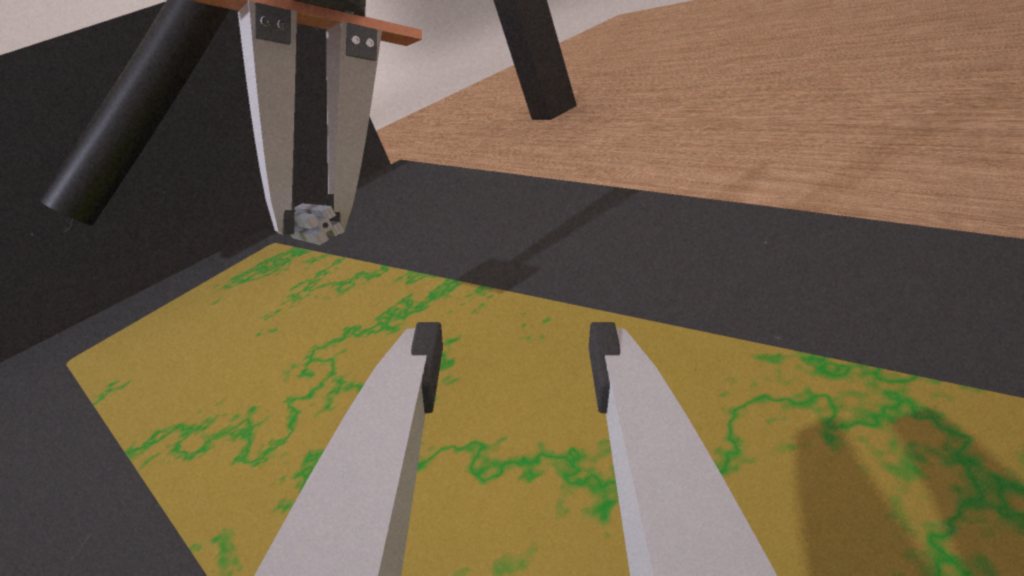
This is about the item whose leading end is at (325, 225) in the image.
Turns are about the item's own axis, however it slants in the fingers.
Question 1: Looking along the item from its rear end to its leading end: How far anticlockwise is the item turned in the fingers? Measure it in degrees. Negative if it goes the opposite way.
-30
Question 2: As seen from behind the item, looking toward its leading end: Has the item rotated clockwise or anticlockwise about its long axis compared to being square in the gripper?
clockwise
